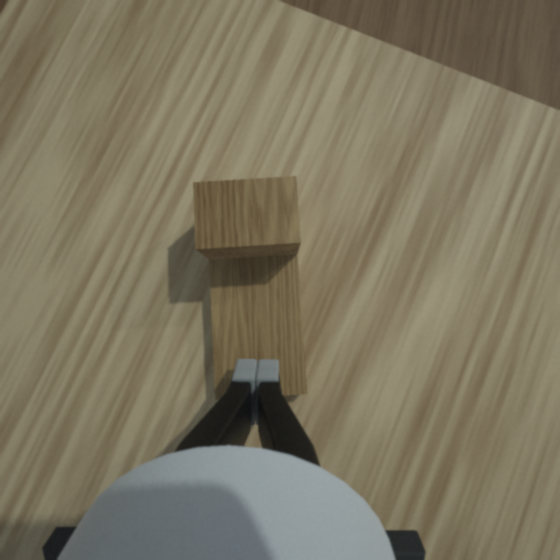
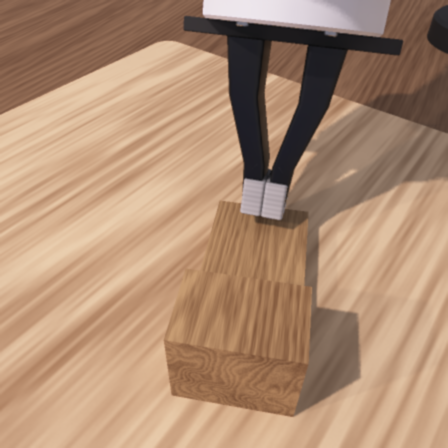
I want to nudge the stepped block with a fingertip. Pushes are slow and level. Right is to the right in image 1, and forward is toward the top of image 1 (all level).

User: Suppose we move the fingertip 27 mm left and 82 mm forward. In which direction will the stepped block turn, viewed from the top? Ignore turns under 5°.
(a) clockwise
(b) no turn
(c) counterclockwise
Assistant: a
